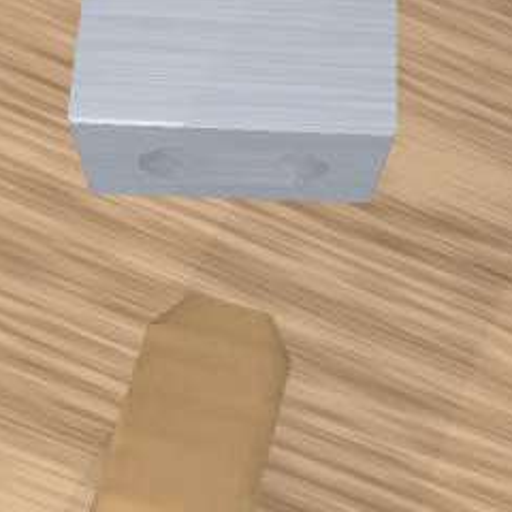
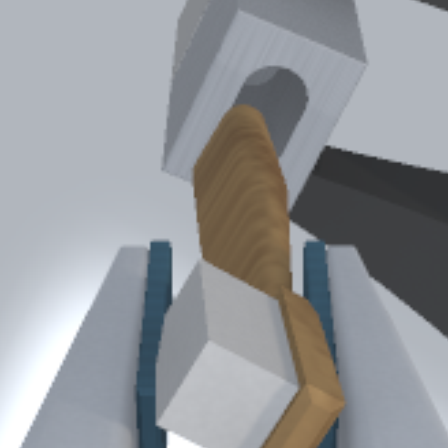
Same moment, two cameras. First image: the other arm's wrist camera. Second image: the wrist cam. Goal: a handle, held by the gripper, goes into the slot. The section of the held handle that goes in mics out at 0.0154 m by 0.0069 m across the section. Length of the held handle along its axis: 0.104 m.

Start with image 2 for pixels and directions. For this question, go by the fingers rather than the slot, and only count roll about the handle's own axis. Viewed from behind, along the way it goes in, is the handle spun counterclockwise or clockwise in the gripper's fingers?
clockwise

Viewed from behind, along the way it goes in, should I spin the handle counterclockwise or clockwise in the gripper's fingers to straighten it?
counterclockwise

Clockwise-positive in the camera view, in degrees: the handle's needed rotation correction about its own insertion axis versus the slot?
-7°

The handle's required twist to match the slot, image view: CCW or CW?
CCW

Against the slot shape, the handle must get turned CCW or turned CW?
CCW

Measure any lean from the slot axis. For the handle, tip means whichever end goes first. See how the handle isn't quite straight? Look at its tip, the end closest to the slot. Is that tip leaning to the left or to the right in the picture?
Left

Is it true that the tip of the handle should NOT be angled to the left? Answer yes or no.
yes

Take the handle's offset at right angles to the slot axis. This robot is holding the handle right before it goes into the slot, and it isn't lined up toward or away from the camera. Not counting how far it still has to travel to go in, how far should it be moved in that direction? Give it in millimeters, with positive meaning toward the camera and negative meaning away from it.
-2.1 mm

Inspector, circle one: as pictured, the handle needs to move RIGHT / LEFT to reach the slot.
Right

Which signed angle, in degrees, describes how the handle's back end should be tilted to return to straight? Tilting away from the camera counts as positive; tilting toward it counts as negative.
+12°

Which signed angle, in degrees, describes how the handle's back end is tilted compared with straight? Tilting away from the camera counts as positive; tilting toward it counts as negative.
-12°
